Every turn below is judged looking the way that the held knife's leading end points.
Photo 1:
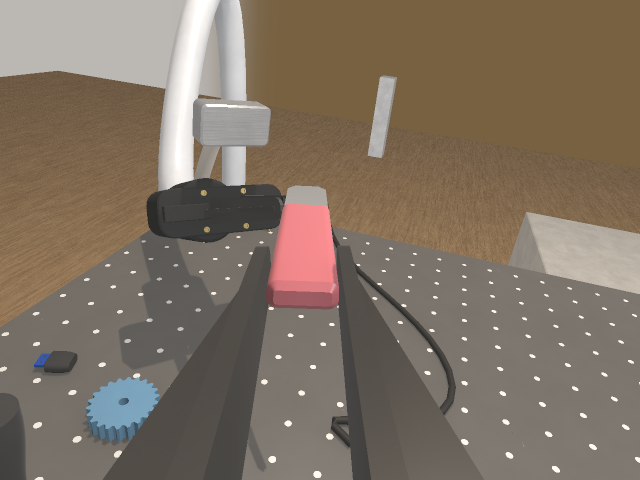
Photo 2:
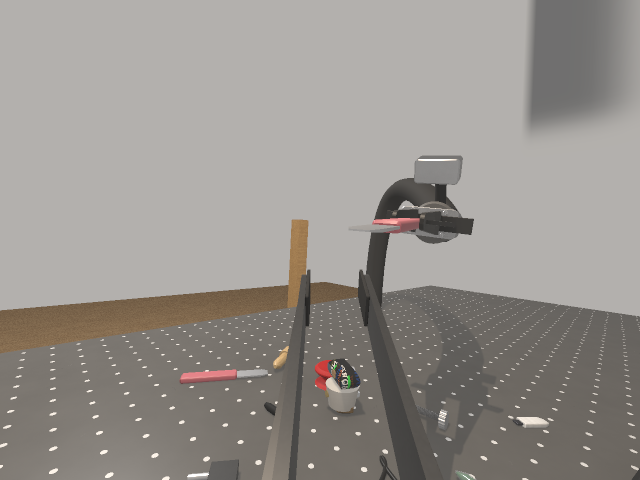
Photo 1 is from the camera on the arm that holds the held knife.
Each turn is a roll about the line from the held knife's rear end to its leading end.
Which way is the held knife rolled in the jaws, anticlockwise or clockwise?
Clockwise
